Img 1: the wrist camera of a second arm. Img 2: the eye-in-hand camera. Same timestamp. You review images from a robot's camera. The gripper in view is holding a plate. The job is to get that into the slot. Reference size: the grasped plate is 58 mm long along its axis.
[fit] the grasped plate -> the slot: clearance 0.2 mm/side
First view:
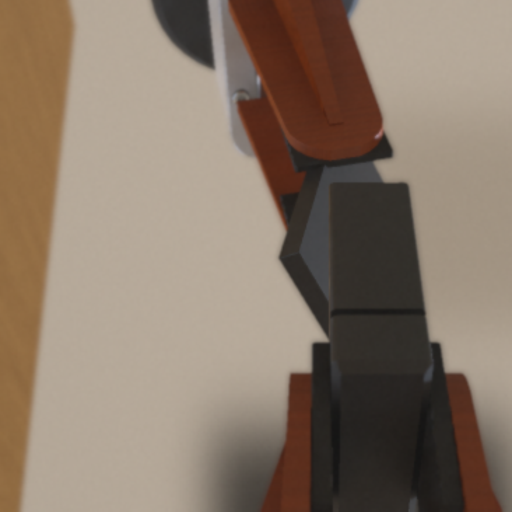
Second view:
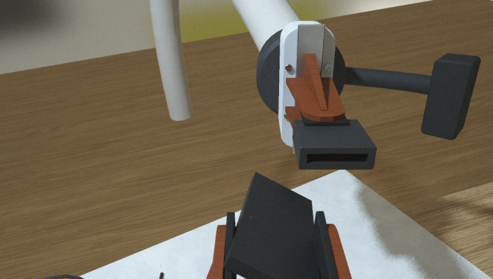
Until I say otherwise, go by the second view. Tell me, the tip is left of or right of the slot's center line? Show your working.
Tip at (281, 190), slot at (337, 158)
Gap along the axis ≈ 13.7 mm
Pushed straight in, it lands at (279, 173)
Its miss has a component of 59.5 px left
Scale that way ≈ 2.31 px/mm
Offset = 59.5 / 2.31 = 25.8 mm
So: Left
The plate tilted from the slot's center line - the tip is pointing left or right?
Right
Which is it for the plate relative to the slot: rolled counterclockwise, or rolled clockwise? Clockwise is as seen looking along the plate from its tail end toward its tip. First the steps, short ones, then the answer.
Across its tip, its midline runs from (253, 175) to (309, 204)
Matched to the slot, that would run from (250, 188) to (313, 191)
So it's rolled about 27° clockwise
So: Clockwise
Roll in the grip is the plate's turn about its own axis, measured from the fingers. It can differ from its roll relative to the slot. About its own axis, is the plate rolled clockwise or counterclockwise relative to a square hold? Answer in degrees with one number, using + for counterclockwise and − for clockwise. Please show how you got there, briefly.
Across its tip, its midline runs from (253, 175) to (309, 204)
Square in the fingers, that would run from (250, 189) to (313, 191)
So it's rolled about 27° clockwise
So: -27
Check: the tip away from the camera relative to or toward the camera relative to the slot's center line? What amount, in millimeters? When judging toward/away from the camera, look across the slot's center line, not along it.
Away, 0.2 mm
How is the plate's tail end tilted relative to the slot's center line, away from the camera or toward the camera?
Toward
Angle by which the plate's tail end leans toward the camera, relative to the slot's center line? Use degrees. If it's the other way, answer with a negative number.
11
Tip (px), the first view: (319, 307)
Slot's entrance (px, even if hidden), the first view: (365, 263)
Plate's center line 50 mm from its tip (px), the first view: (354, 166)
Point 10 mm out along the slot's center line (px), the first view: (363, 220)
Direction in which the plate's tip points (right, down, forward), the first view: [-0.19, 0.54, -0.82]
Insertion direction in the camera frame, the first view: [-0.02, 0.63, -0.77]
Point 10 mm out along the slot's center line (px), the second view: (342, 170)
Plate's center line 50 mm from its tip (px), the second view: (273, 265)
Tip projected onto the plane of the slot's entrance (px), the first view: (319, 367)
